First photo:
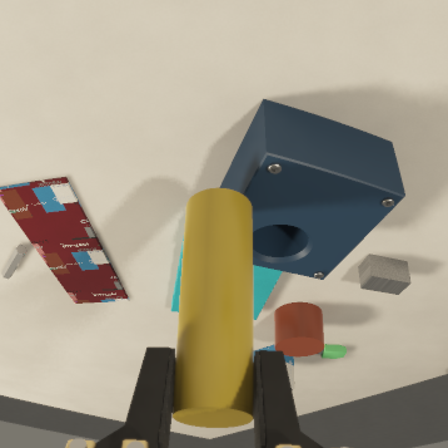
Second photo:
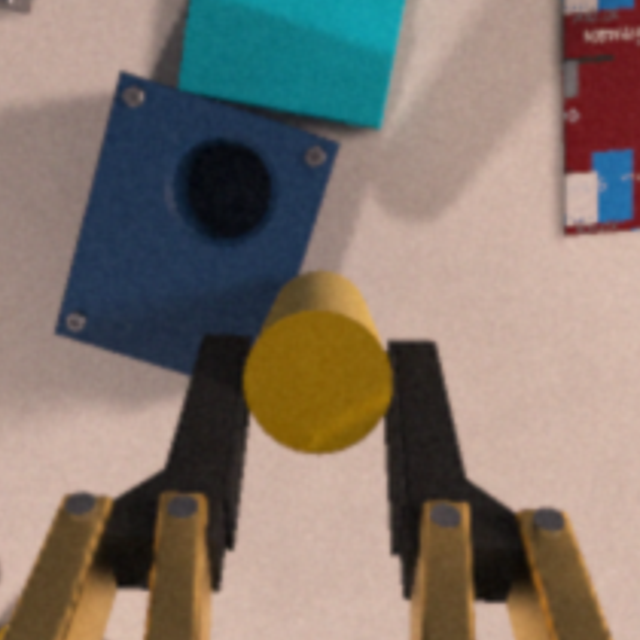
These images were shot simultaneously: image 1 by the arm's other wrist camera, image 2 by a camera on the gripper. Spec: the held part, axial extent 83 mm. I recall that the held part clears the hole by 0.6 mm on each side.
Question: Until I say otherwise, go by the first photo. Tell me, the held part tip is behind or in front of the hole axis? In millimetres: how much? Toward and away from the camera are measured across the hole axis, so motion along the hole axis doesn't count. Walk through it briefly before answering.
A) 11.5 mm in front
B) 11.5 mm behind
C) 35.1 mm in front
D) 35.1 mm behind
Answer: Tip at (219, 209), hole at (279, 244)
Gap along the axis ≈ 7.4 mm
Pushed straight in, it lands at (219, 195)
Its miss has a component of 49.9 px toward the viewer
Scale that way ≈ 1.42 px/mm
Offset = 49.9 / 1.42 = 35.1 mm
=> C
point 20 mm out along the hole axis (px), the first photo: (280, 282)
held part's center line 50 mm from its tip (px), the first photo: (215, 324)
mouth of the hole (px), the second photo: (221, 189)
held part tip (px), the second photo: (320, 318)
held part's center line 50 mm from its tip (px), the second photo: (319, 350)
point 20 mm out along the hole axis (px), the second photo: (211, 188)
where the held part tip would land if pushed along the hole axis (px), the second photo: (320, 314)
